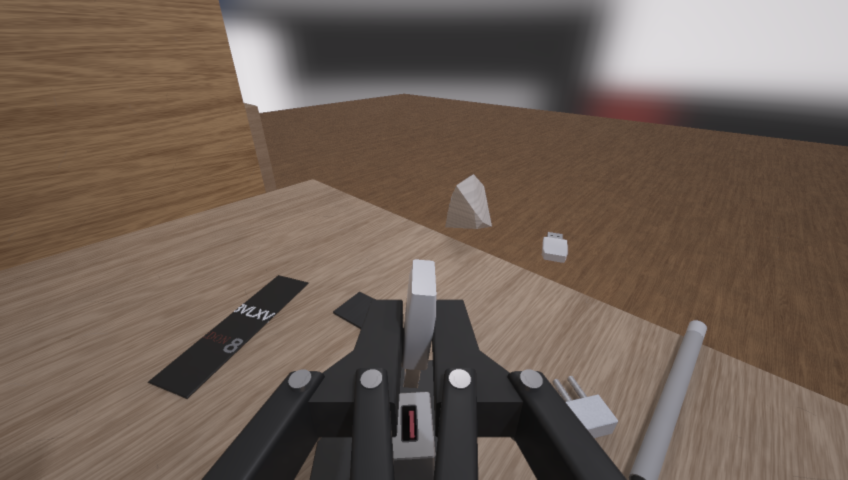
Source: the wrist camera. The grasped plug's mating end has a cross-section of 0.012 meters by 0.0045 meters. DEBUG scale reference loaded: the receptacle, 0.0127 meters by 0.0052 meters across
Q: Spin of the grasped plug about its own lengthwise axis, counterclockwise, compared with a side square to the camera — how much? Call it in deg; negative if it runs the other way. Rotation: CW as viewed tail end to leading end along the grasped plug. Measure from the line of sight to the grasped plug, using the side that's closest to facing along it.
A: 5

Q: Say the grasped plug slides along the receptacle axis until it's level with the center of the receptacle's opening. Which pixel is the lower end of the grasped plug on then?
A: [412, 420]

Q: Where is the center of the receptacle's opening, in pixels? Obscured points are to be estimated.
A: [409, 422]

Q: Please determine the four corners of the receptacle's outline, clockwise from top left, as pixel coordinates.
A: [401, 406], [415, 405], [417, 440], [402, 441]

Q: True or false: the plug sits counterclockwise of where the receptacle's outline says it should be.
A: False.

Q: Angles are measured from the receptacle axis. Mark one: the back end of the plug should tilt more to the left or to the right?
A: left

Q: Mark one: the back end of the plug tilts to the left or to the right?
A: right

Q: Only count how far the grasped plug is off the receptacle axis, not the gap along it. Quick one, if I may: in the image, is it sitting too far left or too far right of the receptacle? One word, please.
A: right

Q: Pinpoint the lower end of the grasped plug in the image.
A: [411, 371]

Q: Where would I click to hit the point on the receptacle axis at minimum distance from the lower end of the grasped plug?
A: [407, 373]

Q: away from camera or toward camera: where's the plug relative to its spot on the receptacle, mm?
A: away from camera, 0.7 mm

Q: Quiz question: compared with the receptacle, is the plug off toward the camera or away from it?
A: Away from it

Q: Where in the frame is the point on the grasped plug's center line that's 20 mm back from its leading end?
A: [417, 325]

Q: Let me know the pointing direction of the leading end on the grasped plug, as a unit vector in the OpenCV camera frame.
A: [-0.11, 0.87, 0.49]
